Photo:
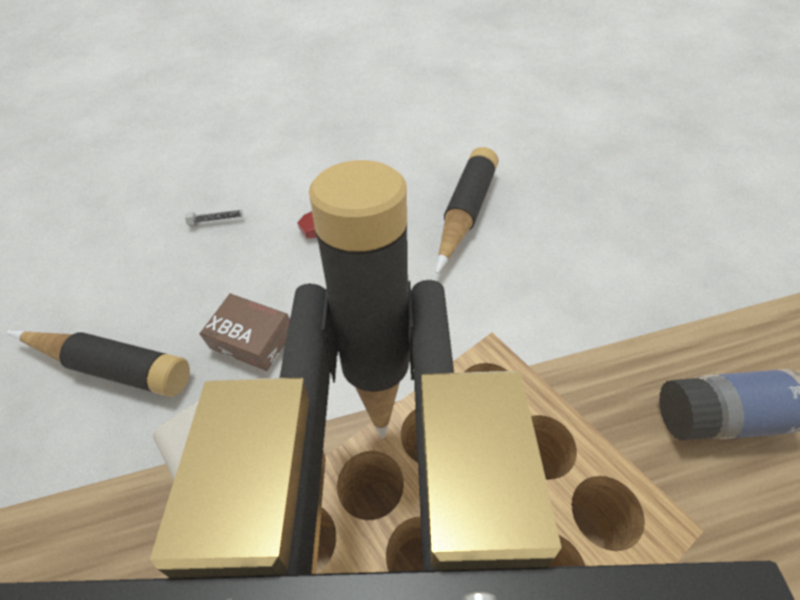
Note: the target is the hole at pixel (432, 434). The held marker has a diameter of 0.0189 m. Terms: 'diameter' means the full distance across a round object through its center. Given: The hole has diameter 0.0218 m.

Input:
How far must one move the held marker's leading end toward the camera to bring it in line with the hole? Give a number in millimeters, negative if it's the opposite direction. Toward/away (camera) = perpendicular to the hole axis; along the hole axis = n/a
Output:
-0.1
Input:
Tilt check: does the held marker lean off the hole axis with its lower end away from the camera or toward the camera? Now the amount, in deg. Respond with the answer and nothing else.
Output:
toward, 9 degrees
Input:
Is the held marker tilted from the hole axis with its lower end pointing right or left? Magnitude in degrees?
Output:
left, 1 degree
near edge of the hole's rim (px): [435, 466]
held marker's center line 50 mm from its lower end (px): [373, 342]
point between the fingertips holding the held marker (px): [371, 310]
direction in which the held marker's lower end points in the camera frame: [0.02, 0.69, 0.72]
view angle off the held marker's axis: 28 degrees
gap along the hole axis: 1.9 mm
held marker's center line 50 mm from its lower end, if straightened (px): [370, 367]
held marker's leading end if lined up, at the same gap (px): [432, 432]
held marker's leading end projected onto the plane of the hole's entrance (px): [382, 437]
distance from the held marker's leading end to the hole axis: 16.9 mm
